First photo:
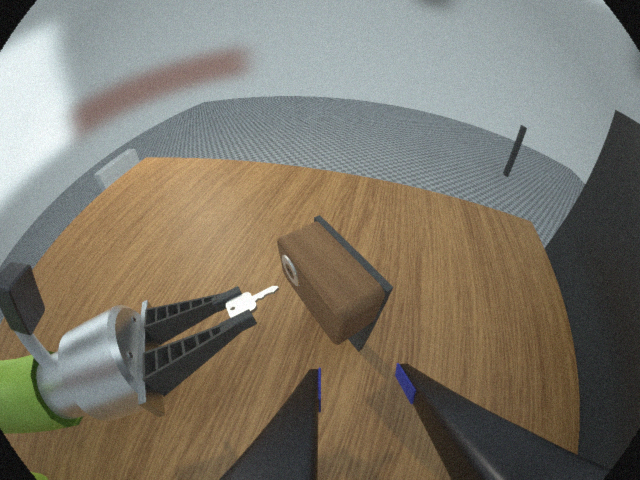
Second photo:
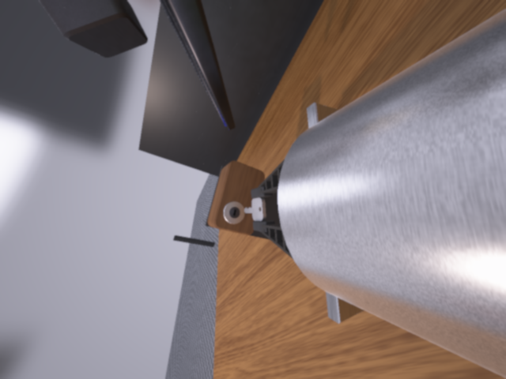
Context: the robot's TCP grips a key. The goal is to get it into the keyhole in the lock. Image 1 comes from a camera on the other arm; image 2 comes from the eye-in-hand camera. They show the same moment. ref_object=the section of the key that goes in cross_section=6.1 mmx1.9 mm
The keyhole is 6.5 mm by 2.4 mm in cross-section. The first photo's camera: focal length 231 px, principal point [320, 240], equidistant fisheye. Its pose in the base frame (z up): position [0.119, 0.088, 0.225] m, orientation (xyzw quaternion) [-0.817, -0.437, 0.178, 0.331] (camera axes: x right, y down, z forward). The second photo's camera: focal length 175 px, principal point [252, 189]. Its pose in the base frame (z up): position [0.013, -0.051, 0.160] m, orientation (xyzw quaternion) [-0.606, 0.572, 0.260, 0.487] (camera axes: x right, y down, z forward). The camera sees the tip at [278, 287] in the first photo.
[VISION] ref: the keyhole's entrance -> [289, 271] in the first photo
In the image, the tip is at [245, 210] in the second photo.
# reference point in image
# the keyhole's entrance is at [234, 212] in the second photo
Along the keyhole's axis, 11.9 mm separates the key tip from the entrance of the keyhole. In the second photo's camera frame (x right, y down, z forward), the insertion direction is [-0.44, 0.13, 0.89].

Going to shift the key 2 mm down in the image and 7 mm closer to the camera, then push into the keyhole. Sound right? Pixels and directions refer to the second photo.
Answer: No. Twist the key 17° clockwise, as seen from its back end. Then make that move, and slide it straight in.
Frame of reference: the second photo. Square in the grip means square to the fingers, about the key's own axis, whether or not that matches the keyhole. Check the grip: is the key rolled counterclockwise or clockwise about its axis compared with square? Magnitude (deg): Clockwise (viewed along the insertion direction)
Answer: Can't tell exactly from this view: somewhere between 7° clockwise and 33° counterclockwise. A closer look or another angle would help.
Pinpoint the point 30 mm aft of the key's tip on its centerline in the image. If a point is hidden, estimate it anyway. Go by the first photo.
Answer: [239, 307]
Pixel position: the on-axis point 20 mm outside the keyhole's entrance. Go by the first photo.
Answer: [263, 284]
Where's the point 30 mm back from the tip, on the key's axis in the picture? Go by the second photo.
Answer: [259, 209]
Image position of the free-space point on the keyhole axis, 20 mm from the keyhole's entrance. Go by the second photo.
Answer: [242, 212]
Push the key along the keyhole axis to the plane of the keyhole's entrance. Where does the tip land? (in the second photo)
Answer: [240, 210]
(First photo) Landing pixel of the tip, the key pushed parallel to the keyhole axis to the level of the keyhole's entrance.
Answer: [293, 279]
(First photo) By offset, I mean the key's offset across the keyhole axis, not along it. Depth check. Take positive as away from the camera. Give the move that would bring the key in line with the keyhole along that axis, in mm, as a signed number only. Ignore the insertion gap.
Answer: -3
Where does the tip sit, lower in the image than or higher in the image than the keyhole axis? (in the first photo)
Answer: lower
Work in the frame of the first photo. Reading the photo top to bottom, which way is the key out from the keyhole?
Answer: Toward the bottom
